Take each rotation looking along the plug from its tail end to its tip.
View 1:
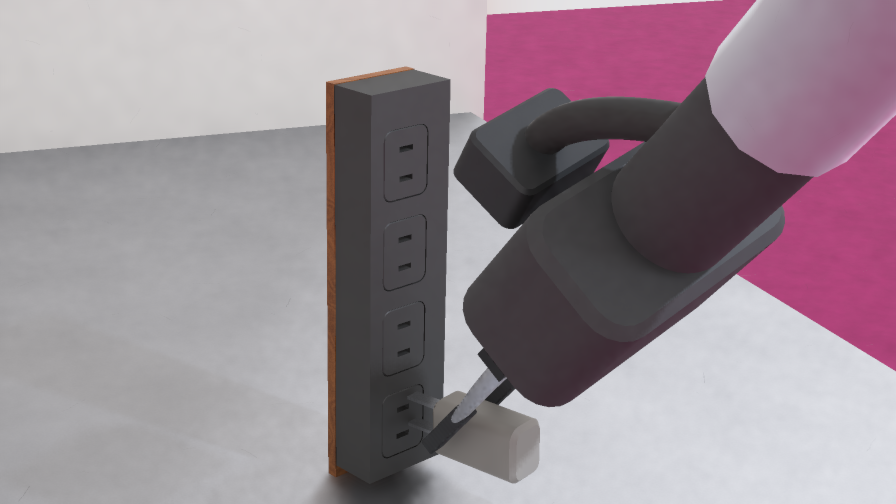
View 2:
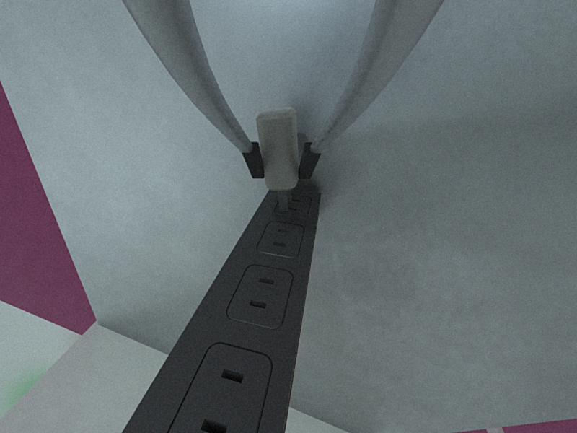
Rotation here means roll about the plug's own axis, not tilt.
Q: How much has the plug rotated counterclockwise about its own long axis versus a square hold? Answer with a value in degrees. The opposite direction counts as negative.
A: -12
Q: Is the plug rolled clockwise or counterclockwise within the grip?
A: Clockwise
